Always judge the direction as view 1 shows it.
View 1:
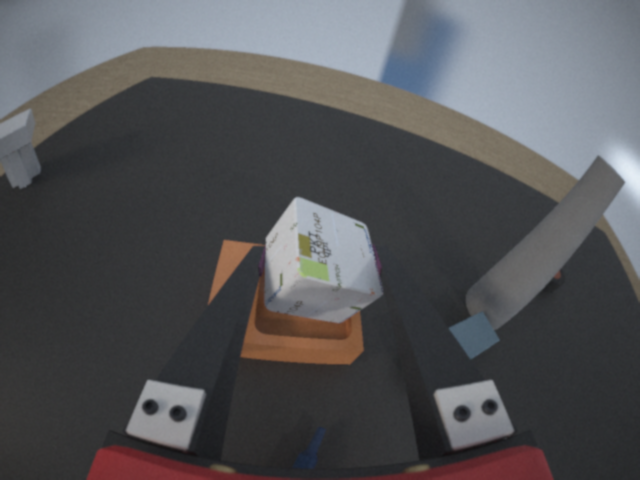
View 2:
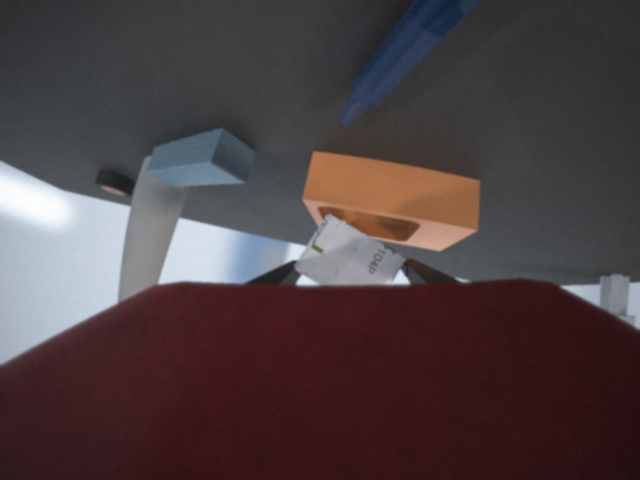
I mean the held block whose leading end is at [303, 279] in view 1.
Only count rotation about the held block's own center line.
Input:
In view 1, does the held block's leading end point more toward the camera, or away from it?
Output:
Away

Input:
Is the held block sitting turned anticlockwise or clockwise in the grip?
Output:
Anticlockwise

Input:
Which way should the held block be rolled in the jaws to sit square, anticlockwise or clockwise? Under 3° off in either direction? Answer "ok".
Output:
Clockwise
